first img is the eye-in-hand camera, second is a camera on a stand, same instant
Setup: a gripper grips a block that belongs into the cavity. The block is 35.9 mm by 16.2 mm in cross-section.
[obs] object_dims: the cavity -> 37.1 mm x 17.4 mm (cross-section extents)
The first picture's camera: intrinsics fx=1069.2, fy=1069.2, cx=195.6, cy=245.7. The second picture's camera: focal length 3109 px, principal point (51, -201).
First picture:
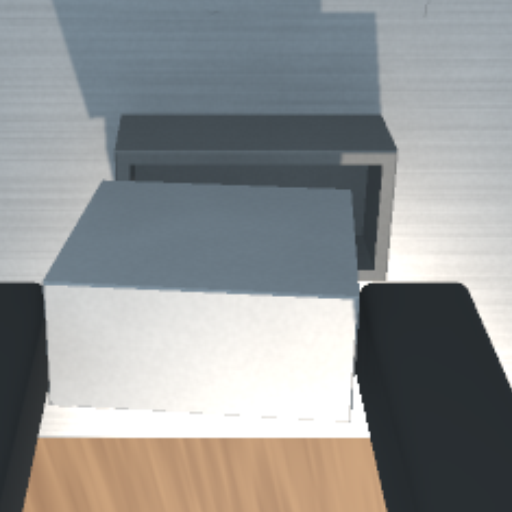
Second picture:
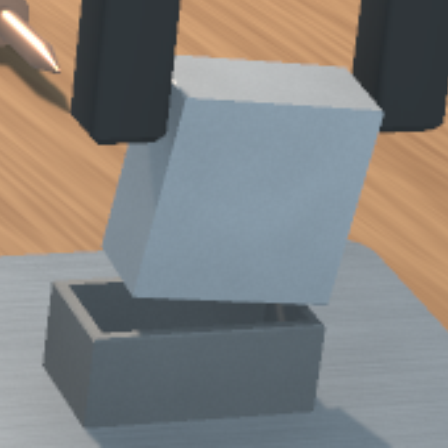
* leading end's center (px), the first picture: (224, 236)
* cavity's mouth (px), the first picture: (254, 218)
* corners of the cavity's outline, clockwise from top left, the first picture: (129, 164), (382, 164), (374, 270), (132, 270)
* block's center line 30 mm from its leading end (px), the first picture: (204, 326)
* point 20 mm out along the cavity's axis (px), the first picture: (262, 281)
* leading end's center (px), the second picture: (214, 277)
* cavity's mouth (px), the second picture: (188, 302)
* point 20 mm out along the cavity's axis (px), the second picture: (202, 194)
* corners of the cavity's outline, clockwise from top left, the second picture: (68, 284), (270, 273), (309, 320), (102, 333)
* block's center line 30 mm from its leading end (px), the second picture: (257, 120)
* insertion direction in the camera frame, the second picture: [-0.10, 0.95, 0.30]
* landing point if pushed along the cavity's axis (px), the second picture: (211, 297)
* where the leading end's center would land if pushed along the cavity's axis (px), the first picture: (223, 225)
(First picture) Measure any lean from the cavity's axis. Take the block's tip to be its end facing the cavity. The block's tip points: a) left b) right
b
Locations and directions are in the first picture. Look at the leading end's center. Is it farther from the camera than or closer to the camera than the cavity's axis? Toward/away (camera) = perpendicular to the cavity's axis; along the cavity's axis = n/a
farther
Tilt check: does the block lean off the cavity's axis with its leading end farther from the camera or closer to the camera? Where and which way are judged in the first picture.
farther
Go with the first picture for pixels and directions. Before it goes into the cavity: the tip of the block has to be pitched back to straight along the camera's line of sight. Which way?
Toward the lens
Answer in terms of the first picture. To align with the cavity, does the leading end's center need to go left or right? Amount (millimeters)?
right, 5 mm
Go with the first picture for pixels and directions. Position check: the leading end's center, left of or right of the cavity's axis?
left
